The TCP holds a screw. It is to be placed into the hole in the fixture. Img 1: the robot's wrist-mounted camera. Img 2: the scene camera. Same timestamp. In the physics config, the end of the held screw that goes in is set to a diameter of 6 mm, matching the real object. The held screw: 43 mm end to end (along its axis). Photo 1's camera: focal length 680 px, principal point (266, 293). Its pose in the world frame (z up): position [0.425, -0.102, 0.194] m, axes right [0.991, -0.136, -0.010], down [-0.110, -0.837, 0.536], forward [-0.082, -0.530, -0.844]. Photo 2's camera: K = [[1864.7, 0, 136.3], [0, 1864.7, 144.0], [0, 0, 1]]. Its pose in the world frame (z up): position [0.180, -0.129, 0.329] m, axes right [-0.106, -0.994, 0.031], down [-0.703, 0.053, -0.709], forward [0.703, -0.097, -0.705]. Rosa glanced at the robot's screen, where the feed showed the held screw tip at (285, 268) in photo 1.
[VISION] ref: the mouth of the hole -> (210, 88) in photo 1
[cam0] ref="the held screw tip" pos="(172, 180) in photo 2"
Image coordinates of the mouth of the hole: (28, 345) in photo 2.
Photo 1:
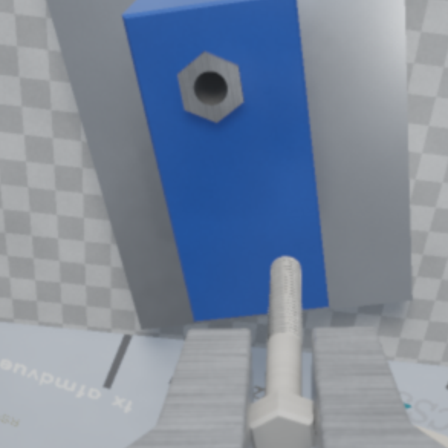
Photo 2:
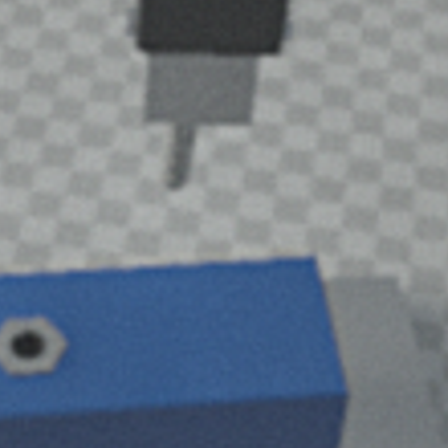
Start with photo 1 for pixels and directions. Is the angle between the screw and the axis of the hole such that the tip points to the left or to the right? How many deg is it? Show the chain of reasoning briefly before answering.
Tip at (285, 268)
30 mm back along its center line: (283, 374)
If it were straight, that would be at (288, 365)
The difference has a component of 3.3 px to the left
At about 6.3 px/mm, that's 3.3 / 6.3 = 0.5 mm
Its back end leans asin(0.5 / 30) = 1° that way, so its tip points to the right
Final answer: Right, 1 degree

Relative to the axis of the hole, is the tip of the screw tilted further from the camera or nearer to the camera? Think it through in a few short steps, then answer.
If it were straight, the screw would be seen about 30° from end-on
It's seen about 34° from end-on
Its back end leans 34 - 30 = 4° further from the camera, so its tip points nearer to the camera
Final answer: Nearer

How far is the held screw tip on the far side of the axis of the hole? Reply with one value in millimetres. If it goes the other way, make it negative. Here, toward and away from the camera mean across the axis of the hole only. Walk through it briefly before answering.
Photo 1: tip at (285, 268), hole at (210, 88)
Photo 2: tip at (172, 180), hole at (28, 345)
Let g be the gap along the axis, d the offset away from photo 1's camera, and s the offset to the right in photo 1
s ≈ 18.4 mm
In photo 1 it looks 27.8 mm out along the axis: 0.28 g + 0.94 d - 0.21 s = 27.8
In photo 2 it looks 29.9 mm out along the axis: 0.63 g - 0.14 d + 0.76 s = 29.9
Solving: g = 30.7 mm, d = 24.5 mm
Final answer: 24.5
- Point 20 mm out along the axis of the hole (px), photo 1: (202, 118)
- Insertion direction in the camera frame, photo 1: [0.01, -0.54, 0.84]
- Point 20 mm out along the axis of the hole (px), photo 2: (27, 276)
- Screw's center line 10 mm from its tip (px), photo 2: (178, 143)
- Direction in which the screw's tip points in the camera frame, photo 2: [-0.09, 0.69, 0.72]
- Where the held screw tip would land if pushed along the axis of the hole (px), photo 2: (165, 288)
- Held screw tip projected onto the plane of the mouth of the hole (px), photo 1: (283, 201)
